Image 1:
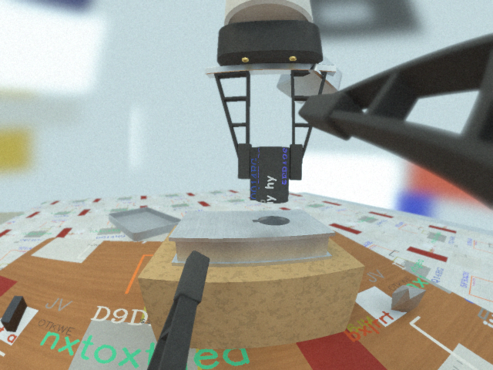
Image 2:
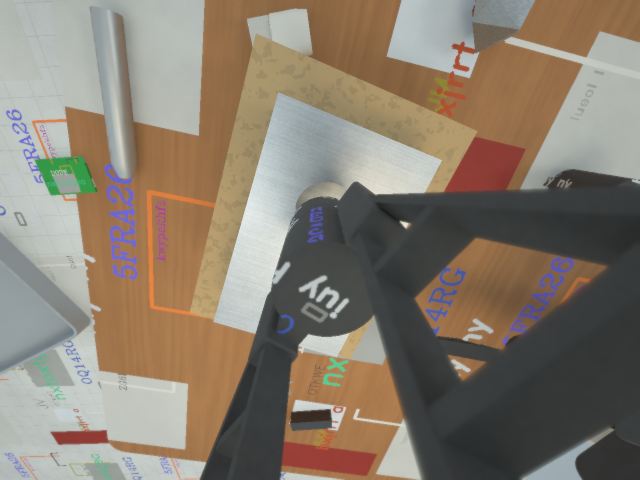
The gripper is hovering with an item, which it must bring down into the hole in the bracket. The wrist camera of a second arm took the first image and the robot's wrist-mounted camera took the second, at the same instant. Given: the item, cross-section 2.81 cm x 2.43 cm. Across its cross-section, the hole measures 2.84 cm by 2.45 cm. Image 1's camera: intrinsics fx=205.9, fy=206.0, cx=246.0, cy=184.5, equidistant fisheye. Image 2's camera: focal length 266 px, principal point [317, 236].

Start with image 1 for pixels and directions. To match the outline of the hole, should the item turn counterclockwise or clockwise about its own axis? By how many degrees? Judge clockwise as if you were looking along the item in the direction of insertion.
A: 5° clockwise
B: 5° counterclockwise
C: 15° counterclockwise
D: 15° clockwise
C
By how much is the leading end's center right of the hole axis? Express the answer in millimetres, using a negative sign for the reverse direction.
-1.9
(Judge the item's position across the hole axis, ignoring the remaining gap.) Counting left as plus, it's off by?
1.9 mm
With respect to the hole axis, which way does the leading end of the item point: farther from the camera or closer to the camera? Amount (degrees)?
0°
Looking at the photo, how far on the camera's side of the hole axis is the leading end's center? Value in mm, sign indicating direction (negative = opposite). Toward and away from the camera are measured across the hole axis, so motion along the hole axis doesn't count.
0.3
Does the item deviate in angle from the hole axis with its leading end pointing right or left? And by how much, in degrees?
0°
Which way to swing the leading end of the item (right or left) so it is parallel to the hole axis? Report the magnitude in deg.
0°
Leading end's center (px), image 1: [272, 200]
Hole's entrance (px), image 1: [273, 220]
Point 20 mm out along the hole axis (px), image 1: [274, 194]
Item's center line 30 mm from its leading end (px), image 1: [272, 159]
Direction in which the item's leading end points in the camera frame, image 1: [-0.01, 0.99, 0.12]
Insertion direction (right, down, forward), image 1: [-0.01, 0.99, 0.12]
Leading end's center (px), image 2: [324, 230]
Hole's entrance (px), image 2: [325, 212]
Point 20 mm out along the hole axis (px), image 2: [327, 230]
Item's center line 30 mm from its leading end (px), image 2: [326, 273]
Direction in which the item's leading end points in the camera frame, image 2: [0.01, -0.38, 0.93]
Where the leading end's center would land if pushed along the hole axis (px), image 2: [323, 216]
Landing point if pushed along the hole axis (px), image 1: [271, 220]
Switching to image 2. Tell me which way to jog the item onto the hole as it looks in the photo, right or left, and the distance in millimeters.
Right, 0.9 millimeters
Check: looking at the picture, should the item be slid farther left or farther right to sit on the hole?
Farther right
